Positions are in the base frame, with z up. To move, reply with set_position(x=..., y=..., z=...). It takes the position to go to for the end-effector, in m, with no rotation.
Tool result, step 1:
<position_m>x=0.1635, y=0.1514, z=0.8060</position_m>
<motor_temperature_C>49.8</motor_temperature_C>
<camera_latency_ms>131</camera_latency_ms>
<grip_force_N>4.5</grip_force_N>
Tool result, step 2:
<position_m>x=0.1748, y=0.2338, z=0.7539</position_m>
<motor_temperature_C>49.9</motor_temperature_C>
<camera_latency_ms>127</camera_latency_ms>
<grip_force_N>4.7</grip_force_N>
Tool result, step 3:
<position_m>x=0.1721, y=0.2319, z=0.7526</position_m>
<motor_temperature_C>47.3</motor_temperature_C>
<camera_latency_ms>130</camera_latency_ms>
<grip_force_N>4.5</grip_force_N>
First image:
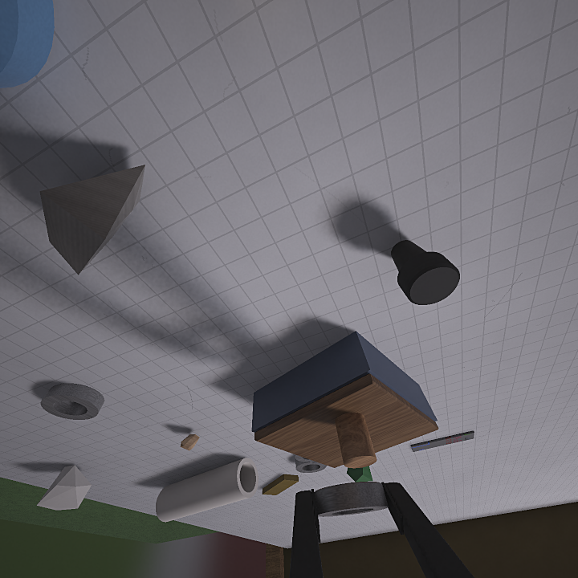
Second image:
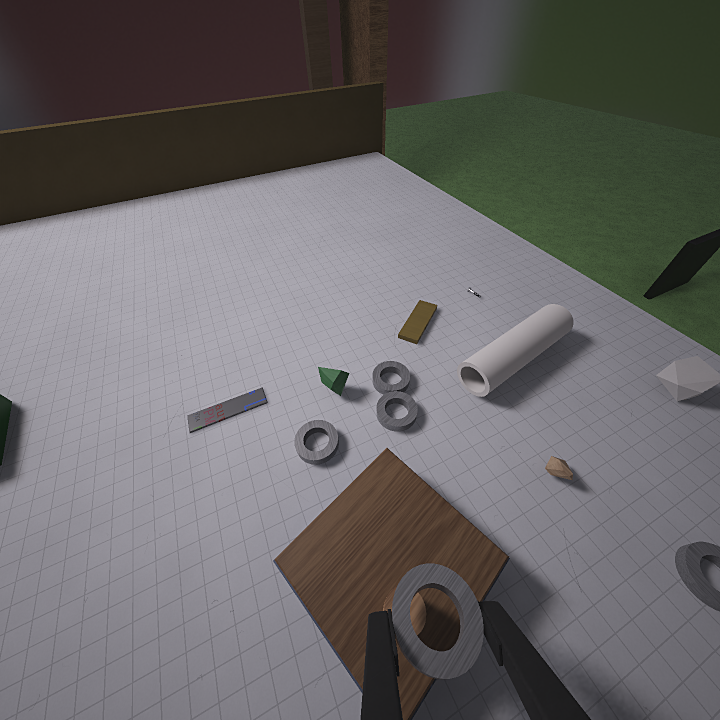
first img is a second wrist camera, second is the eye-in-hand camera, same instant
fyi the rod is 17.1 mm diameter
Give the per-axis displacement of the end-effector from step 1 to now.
x=0.0086, y=0.0805, z=-0.0534
